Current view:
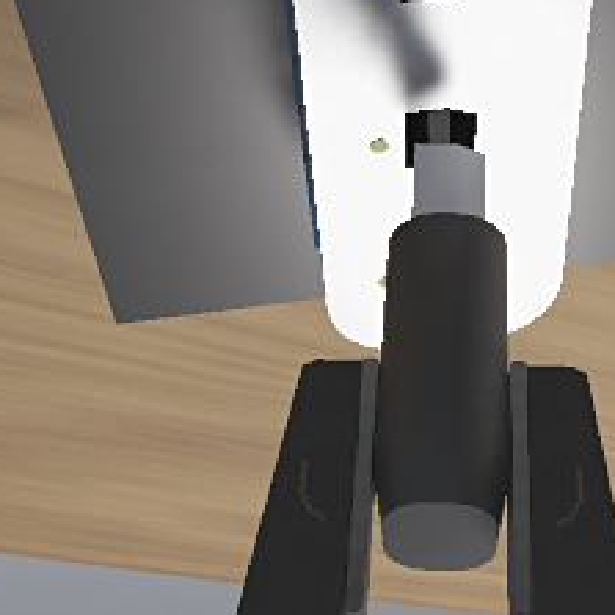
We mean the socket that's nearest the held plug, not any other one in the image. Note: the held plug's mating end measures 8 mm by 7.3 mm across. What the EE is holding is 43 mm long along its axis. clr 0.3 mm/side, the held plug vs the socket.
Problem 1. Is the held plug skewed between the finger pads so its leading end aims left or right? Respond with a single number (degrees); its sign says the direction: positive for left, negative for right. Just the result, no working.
0.0

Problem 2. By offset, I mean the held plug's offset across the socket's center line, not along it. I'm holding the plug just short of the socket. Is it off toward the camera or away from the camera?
It's off toward the camera.

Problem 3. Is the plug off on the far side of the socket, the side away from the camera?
No

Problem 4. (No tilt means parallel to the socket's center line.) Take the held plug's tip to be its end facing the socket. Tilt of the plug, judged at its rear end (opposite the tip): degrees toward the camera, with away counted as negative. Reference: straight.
2.3°

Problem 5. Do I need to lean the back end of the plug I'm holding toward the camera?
No.

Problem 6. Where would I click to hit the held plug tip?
[449, 170]

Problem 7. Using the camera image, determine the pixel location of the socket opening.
[440, 137]

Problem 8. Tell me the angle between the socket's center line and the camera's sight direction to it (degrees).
45.5°

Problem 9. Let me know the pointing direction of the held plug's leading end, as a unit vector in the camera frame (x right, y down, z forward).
[0.03, -0.76, 0.65]

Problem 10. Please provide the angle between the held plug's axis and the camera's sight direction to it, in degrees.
45.6°

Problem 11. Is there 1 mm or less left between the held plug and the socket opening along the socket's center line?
no

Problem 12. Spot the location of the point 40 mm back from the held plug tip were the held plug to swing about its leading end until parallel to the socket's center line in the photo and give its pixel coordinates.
[525, 505]

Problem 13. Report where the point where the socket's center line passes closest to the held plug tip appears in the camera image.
[449, 177]

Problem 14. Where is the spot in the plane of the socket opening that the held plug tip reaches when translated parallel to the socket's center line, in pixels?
[440, 130]
